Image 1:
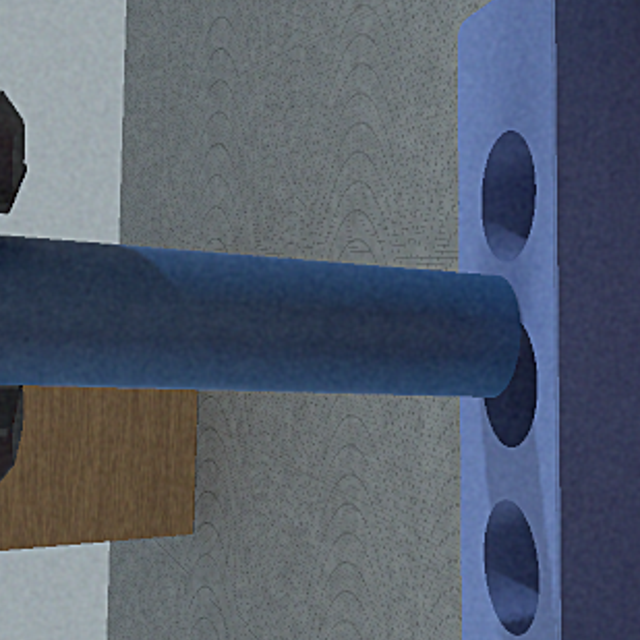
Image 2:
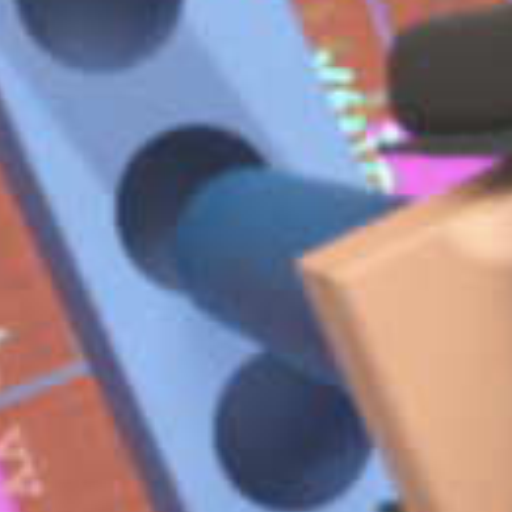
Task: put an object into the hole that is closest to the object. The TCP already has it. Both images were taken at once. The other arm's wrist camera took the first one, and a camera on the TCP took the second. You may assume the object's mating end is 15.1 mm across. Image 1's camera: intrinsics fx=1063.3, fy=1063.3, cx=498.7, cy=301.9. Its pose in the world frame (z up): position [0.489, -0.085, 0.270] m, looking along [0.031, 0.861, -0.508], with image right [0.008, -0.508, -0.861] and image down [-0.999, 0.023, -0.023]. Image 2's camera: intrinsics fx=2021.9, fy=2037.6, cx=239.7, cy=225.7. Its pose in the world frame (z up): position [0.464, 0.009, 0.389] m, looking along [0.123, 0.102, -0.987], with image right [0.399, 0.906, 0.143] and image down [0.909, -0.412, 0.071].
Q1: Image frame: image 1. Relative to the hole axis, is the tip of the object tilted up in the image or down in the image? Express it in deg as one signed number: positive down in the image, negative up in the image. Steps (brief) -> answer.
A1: Tip at (492, 336)
50 mm back along its center line: (54, 312)
If it were straight, that would be at (53, 341)
The difference has a component of 28.7 px up in the image
At about 9.66 px/mm, that's 28.7 / 9.66 = 3.0 mm
Its tail end leans asin(3.0 / 50) = 3° that way, so its tip points down in the image
Answer: 3
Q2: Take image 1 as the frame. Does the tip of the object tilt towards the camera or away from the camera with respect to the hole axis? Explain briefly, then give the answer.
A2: If it were straight, the object would be seen about 66° from end-on
It's seen about 65° from end-on
Its tail end leans 66 - 65 = 1° towards the camera, so its tip points away from the camera
Answer: away
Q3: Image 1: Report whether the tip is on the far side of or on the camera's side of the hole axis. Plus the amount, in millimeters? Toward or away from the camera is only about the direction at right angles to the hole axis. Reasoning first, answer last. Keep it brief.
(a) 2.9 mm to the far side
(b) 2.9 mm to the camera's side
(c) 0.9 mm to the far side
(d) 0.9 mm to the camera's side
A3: Image 1: tip at (492, 336), hole at (508, 381)
Image 2: tip at (253, 249), hole at (198, 210)
Let g be the gap along the axis, d the offset away from image 1's camera, and s the offset downward in image 1
s ≈ -5.5 mm
In image 1 it looks 1.8 mm out along the axis: 0.91 g + 0.42 d + 0.01 s = 1.8
In image 2 it looks 5.1 mm out along the axis: 0.21 g + 0.88 d - 0.43 s = 5.1
Solving: g = 0.7 mm, d = 2.9 mm
Answer: a
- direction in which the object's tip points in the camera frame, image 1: [0.90, 0.06, 0.43]
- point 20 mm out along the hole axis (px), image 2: (250, 210)
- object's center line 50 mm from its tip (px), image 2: (428, 311)
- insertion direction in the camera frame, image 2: [-0.23, -0.01, 0.97]
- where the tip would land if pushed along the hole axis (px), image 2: (251, 249)
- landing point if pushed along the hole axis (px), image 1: (497, 336)
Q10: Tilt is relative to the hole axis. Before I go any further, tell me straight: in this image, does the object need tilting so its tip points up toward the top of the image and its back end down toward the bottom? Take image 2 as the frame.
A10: No
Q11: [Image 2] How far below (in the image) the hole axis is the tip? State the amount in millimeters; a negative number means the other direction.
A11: 3.6
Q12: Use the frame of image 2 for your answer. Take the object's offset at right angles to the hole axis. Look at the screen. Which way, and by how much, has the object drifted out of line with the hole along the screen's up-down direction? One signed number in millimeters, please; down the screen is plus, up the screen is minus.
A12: +3.6 mm
